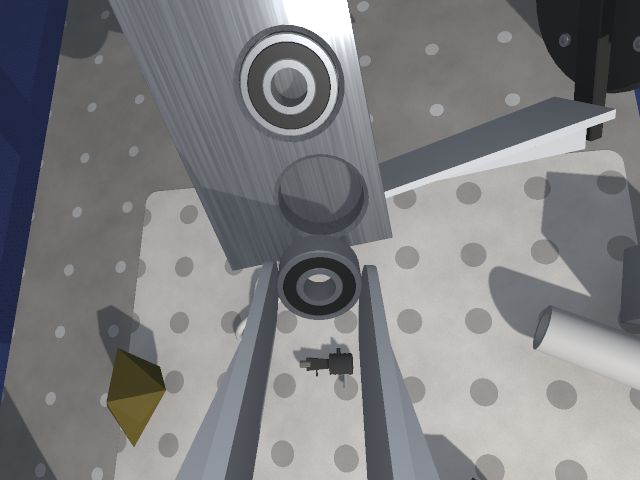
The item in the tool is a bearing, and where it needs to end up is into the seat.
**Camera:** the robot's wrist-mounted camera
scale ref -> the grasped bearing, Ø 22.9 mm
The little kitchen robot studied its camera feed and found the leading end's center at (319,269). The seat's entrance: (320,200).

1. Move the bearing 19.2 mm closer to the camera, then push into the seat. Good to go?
Yes. It's already straight, so go ahead.
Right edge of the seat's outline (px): (364,201)
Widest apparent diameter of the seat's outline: 87 px
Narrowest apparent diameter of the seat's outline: 78 px
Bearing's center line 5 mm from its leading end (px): (319,279)
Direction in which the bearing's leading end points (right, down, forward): [-0.03, -0.51, 0.86]
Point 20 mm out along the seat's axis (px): (319,238)
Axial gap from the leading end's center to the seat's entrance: 5.6 mm
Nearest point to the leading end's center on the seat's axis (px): (320,209)
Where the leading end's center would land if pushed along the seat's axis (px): (319,258)
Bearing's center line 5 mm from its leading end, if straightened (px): (318,280)
